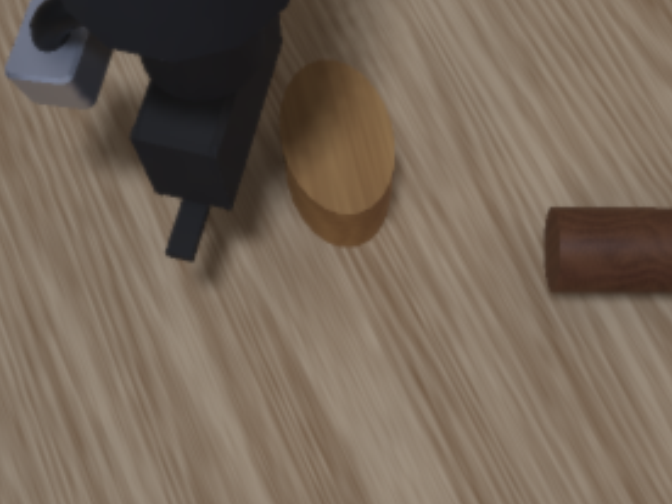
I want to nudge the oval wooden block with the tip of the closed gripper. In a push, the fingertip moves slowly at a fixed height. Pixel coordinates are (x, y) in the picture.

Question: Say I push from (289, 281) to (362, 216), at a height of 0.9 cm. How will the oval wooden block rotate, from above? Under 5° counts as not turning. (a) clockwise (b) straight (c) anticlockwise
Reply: c
